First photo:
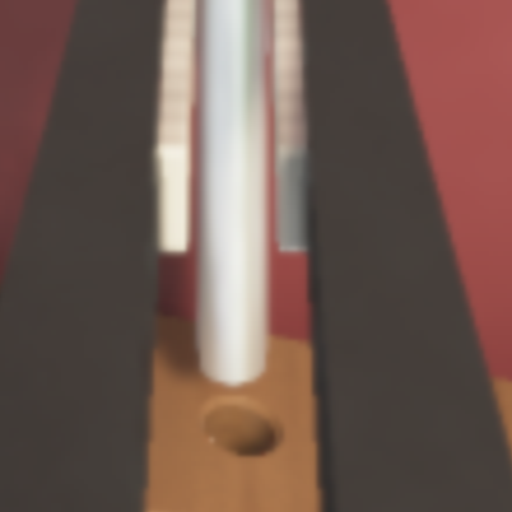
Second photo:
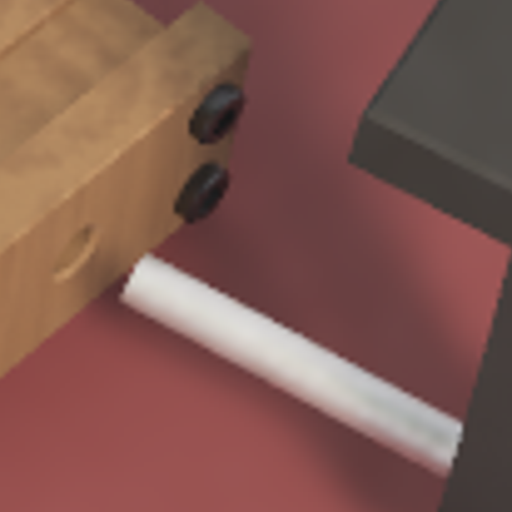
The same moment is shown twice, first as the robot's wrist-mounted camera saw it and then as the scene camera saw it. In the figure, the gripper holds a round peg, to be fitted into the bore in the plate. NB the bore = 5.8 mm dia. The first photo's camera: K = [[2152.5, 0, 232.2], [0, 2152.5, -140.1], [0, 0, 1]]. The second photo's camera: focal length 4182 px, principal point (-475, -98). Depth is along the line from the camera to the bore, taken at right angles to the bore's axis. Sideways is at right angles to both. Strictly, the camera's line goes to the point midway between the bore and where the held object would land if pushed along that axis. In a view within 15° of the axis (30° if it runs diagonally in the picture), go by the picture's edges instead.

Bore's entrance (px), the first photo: (241, 425)
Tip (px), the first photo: (232, 362)
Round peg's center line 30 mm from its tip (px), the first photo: (232, 20)
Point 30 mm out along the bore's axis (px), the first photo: (336, 112)
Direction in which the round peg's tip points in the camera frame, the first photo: [0.00, 0.91, 0.41]
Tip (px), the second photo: (135, 278)
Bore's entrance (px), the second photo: (76, 252)
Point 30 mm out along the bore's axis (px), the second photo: (320, 446)
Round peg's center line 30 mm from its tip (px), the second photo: (421, 433)
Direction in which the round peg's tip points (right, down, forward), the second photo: [-0.83, -0.45, 0.33]
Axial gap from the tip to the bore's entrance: 5.7 mm
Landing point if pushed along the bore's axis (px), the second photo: (90, 242)
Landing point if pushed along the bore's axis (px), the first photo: (216, 417)
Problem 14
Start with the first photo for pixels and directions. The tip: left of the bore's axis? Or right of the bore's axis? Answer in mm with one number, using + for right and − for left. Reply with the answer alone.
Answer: -2.1
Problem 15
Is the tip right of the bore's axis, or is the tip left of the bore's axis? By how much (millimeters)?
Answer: Left, 2.1 mm
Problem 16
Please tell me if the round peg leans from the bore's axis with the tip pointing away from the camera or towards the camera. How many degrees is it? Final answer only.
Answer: 0 degrees
